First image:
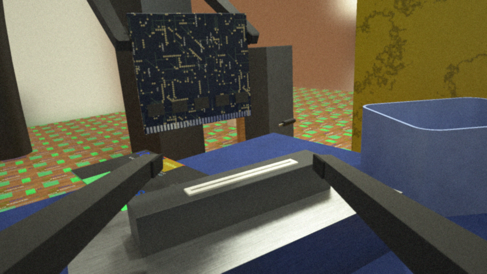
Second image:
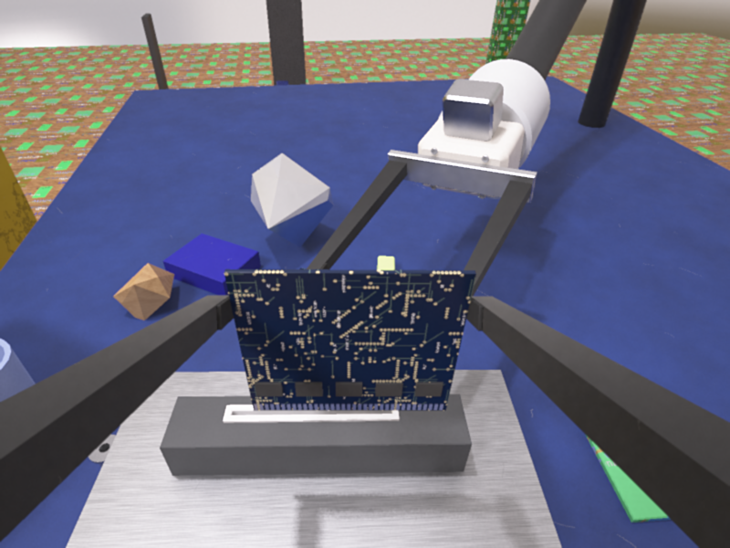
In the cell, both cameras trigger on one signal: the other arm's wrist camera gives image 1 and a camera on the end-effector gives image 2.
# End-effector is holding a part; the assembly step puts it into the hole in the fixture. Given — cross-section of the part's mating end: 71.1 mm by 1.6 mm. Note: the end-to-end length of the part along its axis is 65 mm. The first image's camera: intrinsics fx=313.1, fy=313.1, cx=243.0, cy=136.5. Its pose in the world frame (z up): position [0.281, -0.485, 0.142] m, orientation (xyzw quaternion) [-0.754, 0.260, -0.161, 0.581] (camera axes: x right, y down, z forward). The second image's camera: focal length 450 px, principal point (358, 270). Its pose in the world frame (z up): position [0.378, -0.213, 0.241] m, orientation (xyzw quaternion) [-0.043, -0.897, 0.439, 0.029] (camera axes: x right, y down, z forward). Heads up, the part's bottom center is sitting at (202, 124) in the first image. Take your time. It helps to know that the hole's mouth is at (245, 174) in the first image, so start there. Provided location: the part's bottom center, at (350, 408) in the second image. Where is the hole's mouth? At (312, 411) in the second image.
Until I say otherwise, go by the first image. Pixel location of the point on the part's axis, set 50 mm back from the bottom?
(194, 40)
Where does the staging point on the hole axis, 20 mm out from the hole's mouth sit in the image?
(243, 143)
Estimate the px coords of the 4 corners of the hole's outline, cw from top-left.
(191, 188), (288, 160), (291, 161), (192, 190)
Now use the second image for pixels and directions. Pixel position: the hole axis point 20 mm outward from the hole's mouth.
(309, 383)
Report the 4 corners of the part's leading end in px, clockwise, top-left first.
(258, 407), (441, 407), (442, 410), (257, 410)
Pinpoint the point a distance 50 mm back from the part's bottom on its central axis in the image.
(350, 309)
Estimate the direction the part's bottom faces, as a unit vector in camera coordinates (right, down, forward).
[-0.01, 0.79, 0.61]
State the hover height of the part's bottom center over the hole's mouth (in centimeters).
3.12 cm
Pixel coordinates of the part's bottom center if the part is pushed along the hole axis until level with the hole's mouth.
(349, 454)
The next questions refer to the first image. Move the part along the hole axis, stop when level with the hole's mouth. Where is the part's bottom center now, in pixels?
(206, 170)
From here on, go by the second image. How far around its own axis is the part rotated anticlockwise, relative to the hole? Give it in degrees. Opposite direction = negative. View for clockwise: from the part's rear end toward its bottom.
-0.6
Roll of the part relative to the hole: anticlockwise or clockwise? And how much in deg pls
clockwise, 0.6°
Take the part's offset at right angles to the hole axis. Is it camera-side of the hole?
Yes.
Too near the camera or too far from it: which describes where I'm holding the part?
Too near the camera.
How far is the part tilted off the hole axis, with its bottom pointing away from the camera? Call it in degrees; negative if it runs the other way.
0.0
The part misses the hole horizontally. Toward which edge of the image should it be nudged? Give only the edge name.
left
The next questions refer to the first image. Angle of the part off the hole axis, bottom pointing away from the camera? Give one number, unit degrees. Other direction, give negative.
0.0
